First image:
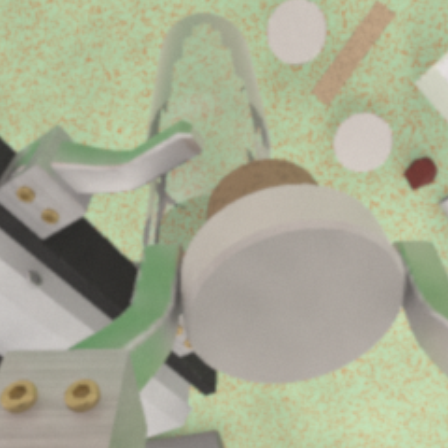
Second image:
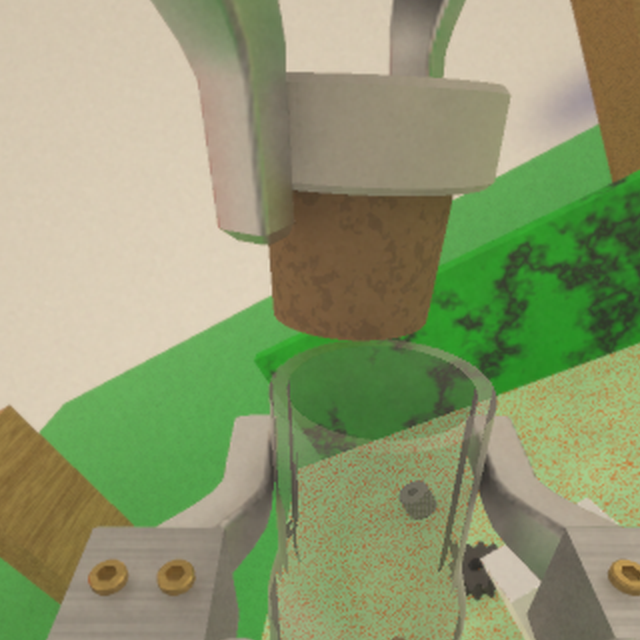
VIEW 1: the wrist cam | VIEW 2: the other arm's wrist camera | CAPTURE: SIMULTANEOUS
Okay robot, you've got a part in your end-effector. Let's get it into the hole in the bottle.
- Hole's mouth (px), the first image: (212, 244)
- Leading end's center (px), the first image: (264, 211)
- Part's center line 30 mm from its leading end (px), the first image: (292, 299)
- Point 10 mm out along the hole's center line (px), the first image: (214, 269)
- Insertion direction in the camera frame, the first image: [-0.07, -0.66, 0.74]
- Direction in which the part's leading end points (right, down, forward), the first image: [-0.14, -0.66, 0.74]
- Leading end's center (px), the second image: (349, 312)
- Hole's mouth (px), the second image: (381, 386)
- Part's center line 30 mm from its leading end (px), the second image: (362, 119)
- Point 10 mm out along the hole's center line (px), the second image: (385, 327)
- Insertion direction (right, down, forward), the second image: [0.00, 0.82, 0.58]
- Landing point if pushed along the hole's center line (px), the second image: (349, 339)
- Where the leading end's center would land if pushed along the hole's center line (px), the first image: (262, 199)
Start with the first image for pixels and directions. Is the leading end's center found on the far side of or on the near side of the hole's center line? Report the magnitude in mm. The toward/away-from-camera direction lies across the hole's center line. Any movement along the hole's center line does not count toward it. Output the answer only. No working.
Near side, 11.9 mm
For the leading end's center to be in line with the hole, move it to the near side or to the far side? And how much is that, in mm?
Far side, 11.9 mm
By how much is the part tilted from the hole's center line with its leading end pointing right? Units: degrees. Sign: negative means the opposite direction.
-4
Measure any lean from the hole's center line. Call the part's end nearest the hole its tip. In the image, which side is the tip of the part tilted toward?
Left
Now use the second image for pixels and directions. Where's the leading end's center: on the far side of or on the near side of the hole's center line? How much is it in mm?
Far side, 17.0 mm
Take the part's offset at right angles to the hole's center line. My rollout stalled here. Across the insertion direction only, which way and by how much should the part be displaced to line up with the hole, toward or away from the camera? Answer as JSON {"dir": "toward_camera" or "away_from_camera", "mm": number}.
{"dir": "toward_camera", "mm": 17.0}
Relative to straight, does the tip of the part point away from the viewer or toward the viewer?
toward
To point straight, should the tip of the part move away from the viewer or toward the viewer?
away
